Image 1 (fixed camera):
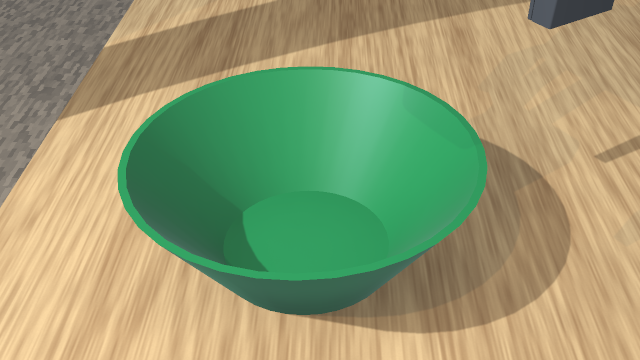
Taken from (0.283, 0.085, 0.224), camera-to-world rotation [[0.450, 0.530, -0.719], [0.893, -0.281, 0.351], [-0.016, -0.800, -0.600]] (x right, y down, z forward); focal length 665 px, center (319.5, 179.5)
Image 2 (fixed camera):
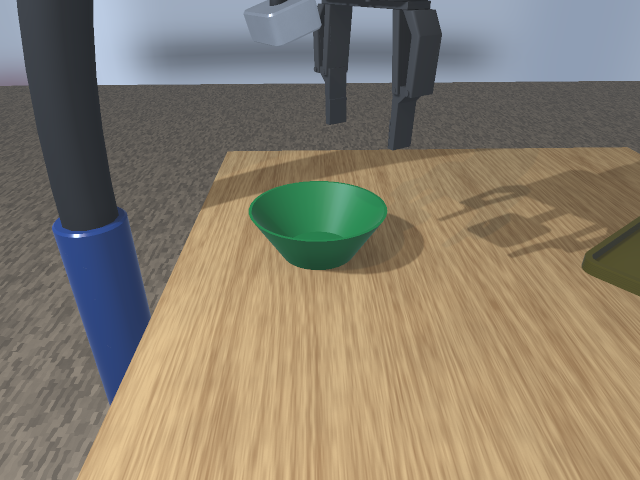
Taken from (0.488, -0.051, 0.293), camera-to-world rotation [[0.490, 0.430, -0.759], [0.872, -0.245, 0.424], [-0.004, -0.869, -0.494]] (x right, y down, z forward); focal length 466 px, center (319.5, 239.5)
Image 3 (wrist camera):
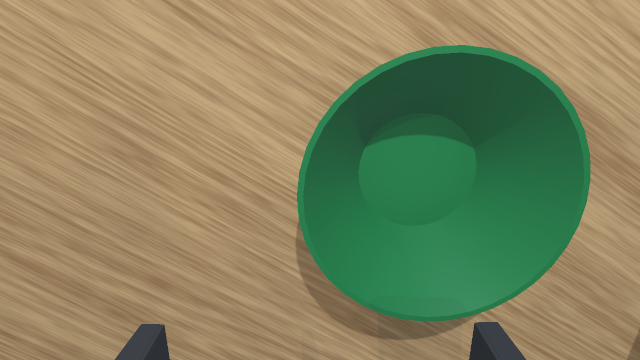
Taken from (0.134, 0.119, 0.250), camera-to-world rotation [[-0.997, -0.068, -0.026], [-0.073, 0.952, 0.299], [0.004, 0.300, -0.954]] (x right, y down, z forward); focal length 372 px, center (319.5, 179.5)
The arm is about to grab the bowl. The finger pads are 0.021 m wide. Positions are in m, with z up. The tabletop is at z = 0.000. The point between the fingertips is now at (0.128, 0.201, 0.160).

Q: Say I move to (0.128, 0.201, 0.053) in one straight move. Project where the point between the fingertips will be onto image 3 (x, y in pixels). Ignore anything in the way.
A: (319, 213)

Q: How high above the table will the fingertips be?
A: 0.053 m

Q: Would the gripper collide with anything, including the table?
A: No.
